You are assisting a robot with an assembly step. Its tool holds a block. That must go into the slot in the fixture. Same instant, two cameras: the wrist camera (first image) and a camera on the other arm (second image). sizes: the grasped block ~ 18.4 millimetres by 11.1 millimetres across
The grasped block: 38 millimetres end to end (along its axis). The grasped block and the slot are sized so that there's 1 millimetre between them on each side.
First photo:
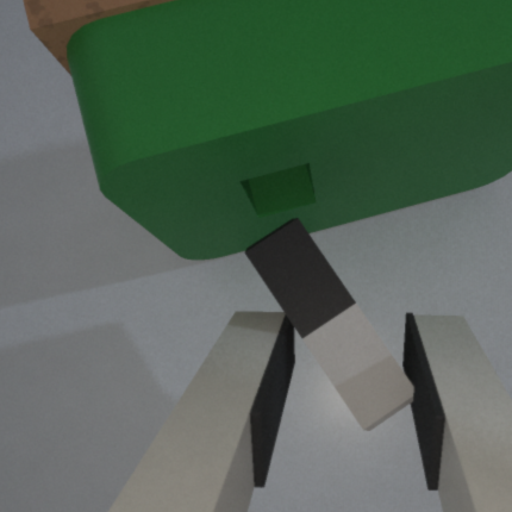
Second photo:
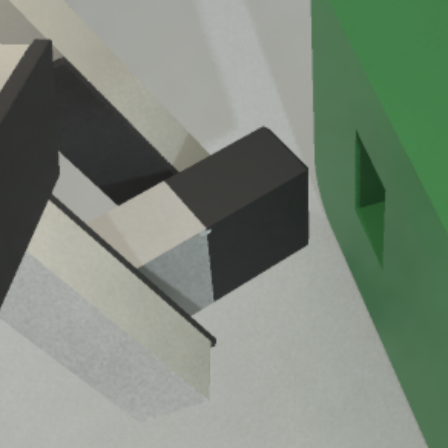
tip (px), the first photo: x=276, y=246
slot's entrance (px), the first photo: x=281, y=193
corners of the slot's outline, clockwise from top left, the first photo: x=239, y=181, x=309, y=162, x=316, y=202, x=258, y=218
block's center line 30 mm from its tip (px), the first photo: x=365, y=377
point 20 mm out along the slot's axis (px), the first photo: x=307, y=287
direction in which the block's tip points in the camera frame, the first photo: [-0.56, -0.82, 0.08]
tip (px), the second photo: x=290, y=184
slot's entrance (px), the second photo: x=369, y=200
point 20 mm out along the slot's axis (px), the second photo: x=248, y=234
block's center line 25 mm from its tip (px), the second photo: x=154, y=263
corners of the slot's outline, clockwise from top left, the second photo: x=355, y=128, x=385, y=190, x=382, y=269, x=354, y=209
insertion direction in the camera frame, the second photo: [0.94, -0.25, 0.22]
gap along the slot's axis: 11.9 mm
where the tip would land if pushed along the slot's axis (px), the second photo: x=361, y=164
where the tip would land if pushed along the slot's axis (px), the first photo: x=260, y=188
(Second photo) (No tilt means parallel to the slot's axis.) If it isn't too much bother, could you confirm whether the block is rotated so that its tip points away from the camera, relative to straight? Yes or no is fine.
Yes
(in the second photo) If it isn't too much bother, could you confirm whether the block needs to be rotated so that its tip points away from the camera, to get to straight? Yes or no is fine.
No
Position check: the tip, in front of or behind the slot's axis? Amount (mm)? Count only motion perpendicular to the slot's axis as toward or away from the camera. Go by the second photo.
in front, 1.7 mm
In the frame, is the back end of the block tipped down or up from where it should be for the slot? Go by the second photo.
down
